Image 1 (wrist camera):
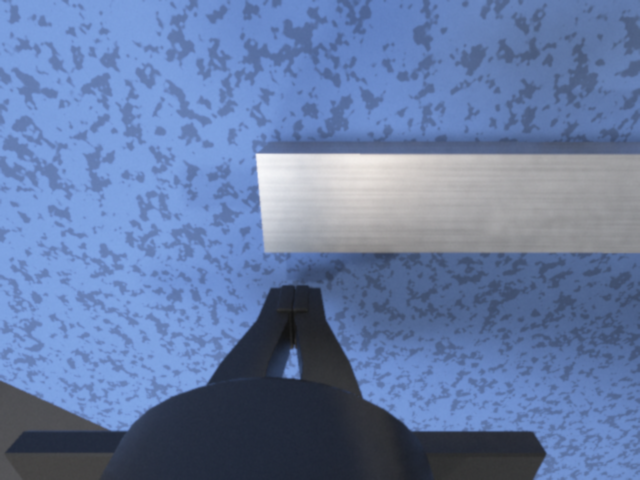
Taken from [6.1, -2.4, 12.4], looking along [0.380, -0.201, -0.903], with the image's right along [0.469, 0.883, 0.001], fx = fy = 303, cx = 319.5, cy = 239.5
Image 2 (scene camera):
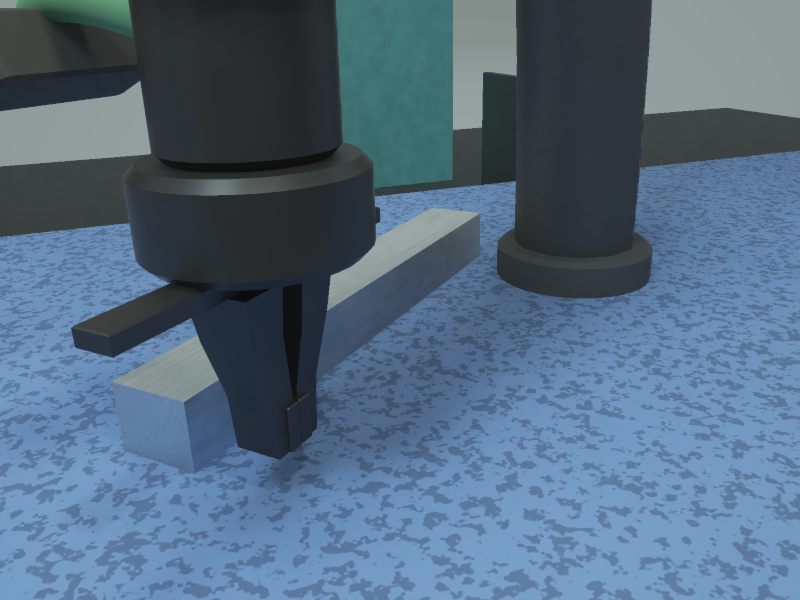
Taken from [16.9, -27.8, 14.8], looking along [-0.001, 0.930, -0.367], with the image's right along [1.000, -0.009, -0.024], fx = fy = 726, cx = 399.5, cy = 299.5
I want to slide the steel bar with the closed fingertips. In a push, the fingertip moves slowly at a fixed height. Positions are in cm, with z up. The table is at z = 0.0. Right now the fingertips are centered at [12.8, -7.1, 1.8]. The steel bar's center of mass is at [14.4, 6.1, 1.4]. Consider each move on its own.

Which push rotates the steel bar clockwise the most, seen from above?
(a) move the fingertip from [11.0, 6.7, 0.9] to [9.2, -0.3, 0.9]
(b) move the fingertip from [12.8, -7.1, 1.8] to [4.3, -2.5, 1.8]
(b)
